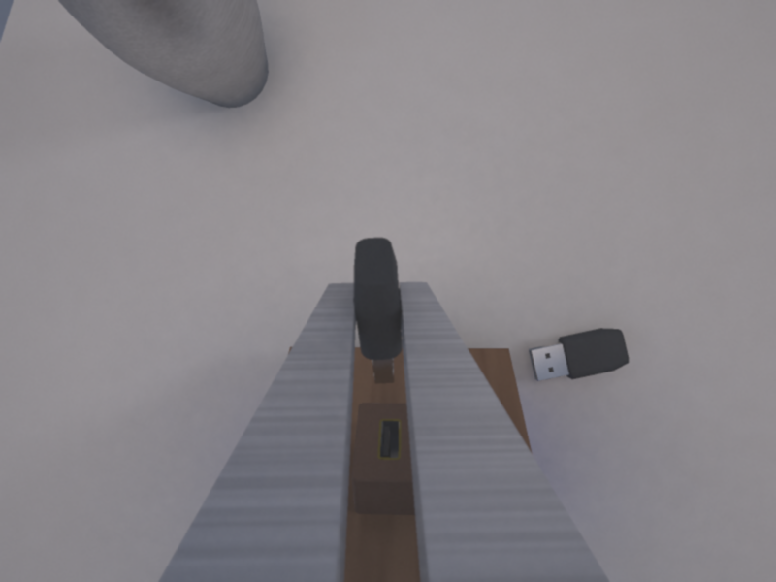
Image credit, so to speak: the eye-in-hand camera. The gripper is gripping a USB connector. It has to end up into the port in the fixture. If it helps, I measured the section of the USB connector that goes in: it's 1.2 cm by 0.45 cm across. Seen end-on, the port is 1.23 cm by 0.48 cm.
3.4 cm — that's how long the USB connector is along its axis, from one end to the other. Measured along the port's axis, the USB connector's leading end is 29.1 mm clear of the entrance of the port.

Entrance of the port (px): (389,438)
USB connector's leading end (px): (383,362)
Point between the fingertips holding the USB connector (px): (377,291)
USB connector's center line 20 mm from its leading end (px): (378,307)
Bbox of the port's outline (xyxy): [379, 420, 399, 457]
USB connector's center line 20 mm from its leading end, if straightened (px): (381,294)
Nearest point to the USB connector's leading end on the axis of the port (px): (387,359)

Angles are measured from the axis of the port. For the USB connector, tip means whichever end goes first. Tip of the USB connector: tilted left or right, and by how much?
Right by 2°

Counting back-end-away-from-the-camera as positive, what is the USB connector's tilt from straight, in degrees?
-12 degrees

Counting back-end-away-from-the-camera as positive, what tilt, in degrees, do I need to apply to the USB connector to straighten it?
12 degrees

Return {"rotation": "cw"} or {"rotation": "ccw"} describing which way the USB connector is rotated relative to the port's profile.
{"rotation": "ccw"}

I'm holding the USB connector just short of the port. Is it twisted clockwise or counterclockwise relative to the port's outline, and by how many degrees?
Counterclockwise, 3 degrees.

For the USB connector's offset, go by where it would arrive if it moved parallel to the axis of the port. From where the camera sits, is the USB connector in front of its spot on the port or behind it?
in front

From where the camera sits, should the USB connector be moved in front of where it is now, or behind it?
behind

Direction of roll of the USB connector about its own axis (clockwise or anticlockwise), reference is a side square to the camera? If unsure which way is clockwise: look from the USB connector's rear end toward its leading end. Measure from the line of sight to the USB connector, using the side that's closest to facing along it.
Clockwise
